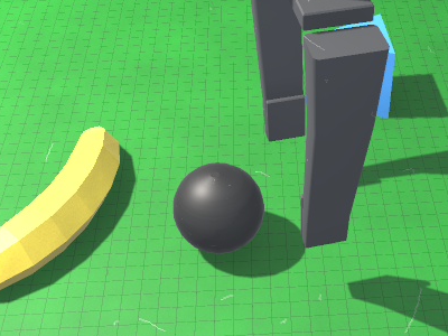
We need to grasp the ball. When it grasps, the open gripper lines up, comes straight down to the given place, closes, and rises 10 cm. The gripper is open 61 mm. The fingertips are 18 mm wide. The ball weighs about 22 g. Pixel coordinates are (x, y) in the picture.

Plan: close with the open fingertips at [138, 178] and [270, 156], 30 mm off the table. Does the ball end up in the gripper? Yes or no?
No
